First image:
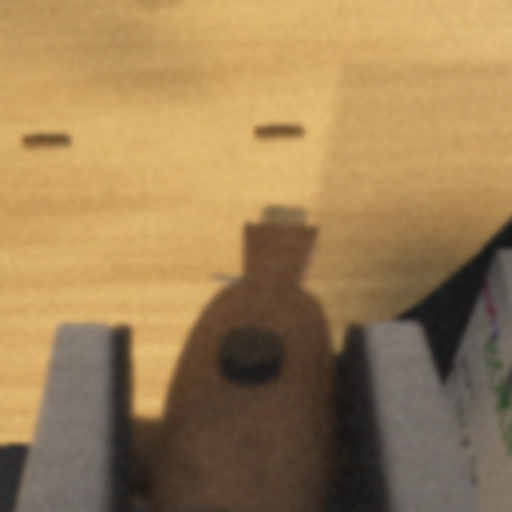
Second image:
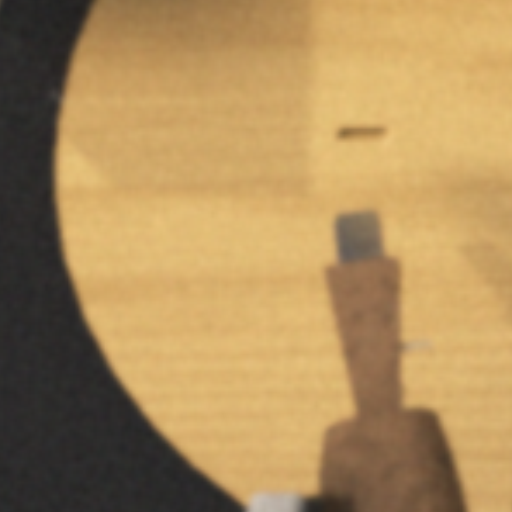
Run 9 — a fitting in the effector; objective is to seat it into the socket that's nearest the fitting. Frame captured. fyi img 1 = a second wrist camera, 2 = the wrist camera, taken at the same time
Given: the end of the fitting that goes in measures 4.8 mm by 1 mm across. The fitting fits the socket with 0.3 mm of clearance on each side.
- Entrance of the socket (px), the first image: [277, 132]
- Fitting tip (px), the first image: [285, 208]
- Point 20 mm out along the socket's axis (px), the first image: [291, 267]
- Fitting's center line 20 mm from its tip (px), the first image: [267, 313]
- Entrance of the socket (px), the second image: [363, 135]
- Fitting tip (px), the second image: [355, 213]
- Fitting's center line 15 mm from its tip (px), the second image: [373, 355]
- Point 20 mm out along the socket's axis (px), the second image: [349, 275]
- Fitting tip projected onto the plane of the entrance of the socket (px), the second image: [363, 135]
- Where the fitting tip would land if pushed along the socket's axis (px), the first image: [277, 133]
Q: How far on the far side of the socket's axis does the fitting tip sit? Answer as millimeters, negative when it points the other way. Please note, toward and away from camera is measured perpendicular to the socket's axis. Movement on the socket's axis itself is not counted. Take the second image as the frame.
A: -0.1
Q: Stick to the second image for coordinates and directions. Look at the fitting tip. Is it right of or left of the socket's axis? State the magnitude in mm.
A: 0.0 mm
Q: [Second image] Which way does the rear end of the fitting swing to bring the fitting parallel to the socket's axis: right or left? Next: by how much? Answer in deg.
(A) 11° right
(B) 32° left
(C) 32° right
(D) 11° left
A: D
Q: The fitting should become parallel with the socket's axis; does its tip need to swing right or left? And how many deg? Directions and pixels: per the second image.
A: 11° right
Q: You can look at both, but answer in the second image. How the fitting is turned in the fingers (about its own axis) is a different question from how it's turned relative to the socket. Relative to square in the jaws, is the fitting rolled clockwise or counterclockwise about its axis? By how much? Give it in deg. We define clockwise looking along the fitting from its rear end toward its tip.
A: 2° counterclockwise
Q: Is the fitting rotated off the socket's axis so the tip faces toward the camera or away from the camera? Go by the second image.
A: Toward
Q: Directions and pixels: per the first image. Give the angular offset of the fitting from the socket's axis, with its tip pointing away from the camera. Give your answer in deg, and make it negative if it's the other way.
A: +18
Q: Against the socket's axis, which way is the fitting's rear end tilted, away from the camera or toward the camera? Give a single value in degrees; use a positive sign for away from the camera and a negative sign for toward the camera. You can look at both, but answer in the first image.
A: -18
